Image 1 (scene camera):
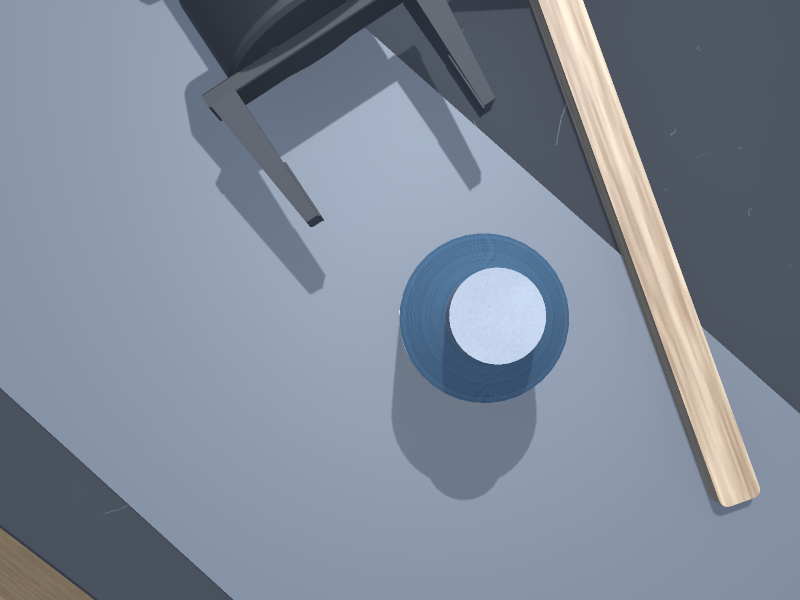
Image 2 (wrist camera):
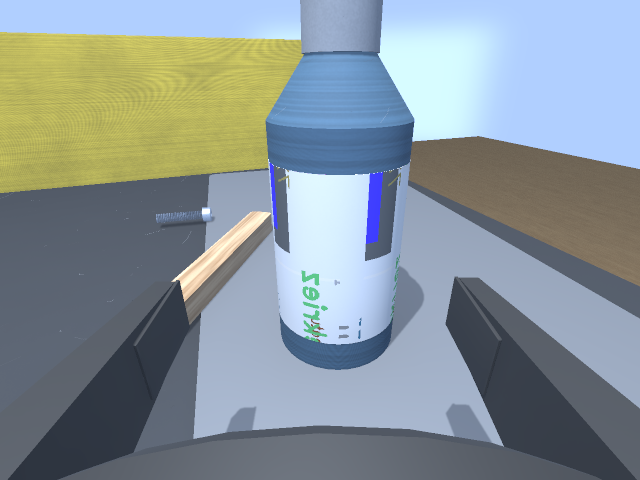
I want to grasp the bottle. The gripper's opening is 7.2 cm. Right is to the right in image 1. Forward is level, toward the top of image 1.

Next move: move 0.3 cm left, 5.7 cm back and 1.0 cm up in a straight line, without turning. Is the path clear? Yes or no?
No
